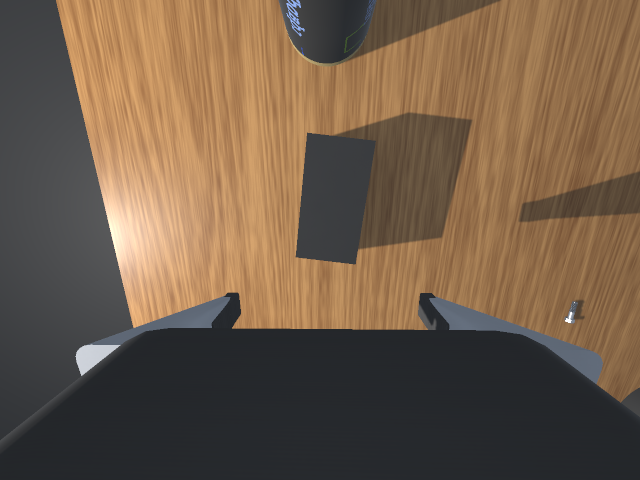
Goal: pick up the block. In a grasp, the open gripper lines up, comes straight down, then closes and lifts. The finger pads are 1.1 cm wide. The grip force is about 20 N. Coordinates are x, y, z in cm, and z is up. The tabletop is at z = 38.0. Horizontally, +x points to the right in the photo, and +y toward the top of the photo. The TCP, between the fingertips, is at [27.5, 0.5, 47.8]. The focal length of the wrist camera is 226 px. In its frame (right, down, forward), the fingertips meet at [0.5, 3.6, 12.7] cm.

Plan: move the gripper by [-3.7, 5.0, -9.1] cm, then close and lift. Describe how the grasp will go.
A finger hits the block on the way in.

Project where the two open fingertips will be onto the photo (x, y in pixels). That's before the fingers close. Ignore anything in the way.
[232, 201] and [342, 200]
